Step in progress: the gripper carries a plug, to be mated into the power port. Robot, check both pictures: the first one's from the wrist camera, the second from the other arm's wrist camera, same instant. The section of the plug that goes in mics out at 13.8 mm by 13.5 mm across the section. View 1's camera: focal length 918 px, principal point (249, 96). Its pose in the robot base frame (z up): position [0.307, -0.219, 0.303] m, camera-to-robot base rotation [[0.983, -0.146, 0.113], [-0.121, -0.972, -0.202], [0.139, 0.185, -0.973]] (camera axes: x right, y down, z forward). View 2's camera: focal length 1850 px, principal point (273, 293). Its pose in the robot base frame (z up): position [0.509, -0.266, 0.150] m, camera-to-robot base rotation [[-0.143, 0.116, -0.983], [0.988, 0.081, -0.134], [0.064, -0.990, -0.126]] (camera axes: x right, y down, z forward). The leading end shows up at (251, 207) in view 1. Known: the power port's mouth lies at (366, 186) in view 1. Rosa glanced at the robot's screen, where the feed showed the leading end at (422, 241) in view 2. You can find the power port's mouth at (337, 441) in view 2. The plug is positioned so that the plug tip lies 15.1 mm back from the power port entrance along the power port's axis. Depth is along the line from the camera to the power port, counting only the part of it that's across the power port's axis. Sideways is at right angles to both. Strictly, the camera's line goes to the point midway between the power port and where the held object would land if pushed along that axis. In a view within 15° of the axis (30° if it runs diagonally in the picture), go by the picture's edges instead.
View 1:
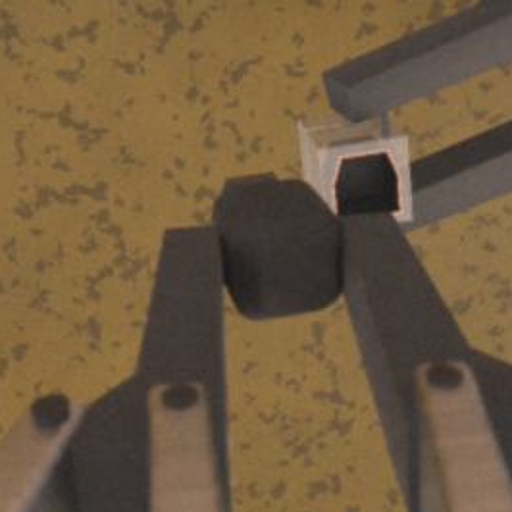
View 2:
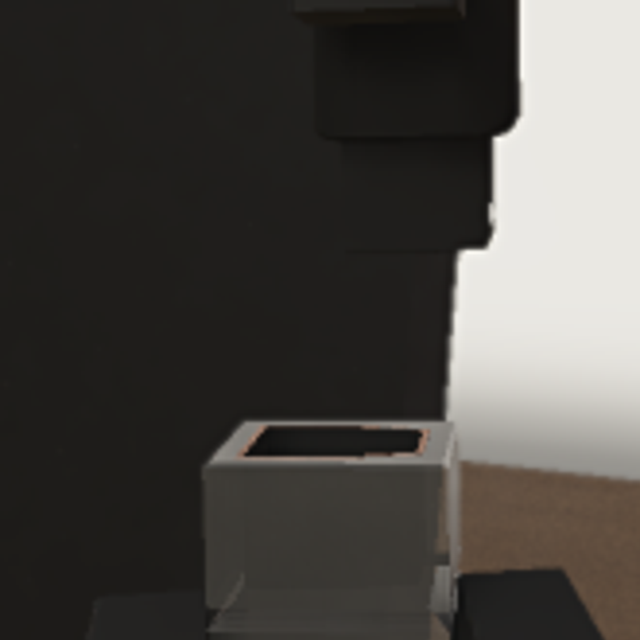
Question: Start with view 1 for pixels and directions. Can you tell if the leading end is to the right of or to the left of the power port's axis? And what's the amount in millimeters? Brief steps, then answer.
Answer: Leading end at (251, 207), power port at (366, 186)
Gap along the axis ≈ 15.1 mm
Pushed straight in, it lands at (240, 179)
Its miss has a component of 107.1 px to the left
Scale that way ≈ 4.67 px/mm
Offset = 107.1 / 4.67 = 22.9 mm
Final answer: Left, 22.9 mm

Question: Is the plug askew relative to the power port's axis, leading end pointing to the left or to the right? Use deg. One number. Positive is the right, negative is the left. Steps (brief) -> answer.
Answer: Leading end at (251, 207)
30 mm back along its center line: (295, 275)
If it were straight, that would be at (277, 278)
The difference has a component of 16.6 px to the right
At about 6.05 px/mm, that's 16.6 / 6.05 = 2.7 mm
Its tail end leans asin(2.7 / 30) = 5° that way, so its leading end points to the left
Final answer: -5

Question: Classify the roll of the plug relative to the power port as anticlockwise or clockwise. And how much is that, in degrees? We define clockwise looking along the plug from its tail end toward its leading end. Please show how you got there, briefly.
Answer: Across its leading end, its midline runs from (217, 212) to (284, 202)
Matched to the power port, that would run from (217, 213) to (284, 200)
So it's rolled about 3° clockwise
Final answer: Clockwise, 3 degrees

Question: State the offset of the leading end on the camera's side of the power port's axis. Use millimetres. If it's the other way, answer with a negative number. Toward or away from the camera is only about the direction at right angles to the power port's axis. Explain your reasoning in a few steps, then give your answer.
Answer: View 1: leading end at (251, 207), power port at (366, 186)
View 2: leading end at (422, 241), power port at (337, 441)
Let g be the gap along the axis, d the offset away from view 1's camera, and s the offset to the right in view 1
s ≈ -22.9 mm
In view 1 it looks -9.6 mm out along the axis: 0.45 g + 0.89 d + 0.11 s = -9.6
In view 2 it looks 19.7 mm out along the axis: 0.98 g - 0.05 d - 0.18 s = 19.7
Solving: g = 15.1 mm, d = -15.6 mm
Final answer: 15.6
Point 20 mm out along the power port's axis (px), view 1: (393, 223)
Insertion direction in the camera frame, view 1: [-0.14, -0.27, 0.95]
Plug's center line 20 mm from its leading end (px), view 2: (417, 38)
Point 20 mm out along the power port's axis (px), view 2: (331, 210)
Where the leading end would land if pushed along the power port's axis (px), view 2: (425, 391)

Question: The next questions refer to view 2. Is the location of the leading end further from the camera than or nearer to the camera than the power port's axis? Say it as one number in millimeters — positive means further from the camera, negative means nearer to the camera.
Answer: 26.4

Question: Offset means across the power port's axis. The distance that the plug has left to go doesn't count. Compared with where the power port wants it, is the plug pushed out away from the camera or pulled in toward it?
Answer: Pushed out
